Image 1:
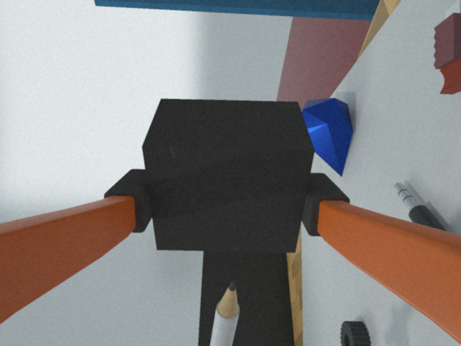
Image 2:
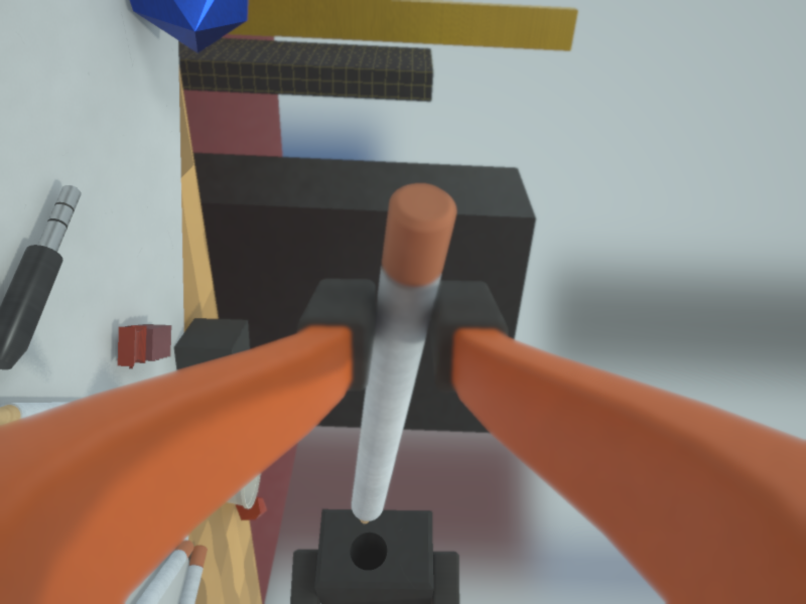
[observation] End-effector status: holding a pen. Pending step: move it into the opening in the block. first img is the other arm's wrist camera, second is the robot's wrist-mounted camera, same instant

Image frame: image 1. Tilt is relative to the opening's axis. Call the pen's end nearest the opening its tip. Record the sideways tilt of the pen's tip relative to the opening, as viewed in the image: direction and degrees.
Right, 5.7°
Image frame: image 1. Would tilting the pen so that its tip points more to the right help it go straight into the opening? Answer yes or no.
no
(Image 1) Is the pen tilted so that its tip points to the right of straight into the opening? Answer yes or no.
yes
